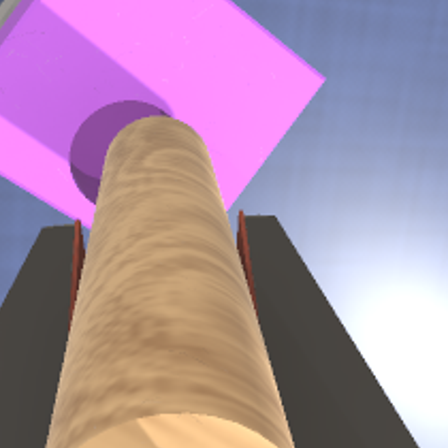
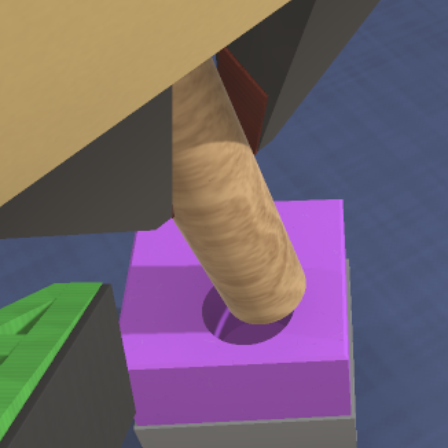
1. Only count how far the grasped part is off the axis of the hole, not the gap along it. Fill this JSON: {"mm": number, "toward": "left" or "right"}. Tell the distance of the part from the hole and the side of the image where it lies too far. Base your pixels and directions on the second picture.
{"mm": 5.1, "toward": "right"}
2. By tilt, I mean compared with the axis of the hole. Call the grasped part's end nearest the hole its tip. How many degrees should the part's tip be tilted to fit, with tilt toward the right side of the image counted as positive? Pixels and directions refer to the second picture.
-9.7°
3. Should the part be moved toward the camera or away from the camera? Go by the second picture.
toward the camera
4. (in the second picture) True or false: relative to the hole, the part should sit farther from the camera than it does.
False
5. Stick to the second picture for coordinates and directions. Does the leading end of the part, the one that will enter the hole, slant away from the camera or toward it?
away
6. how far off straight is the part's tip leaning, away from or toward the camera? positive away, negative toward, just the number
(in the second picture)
+4.3°
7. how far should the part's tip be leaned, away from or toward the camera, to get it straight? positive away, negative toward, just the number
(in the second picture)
-4.3°
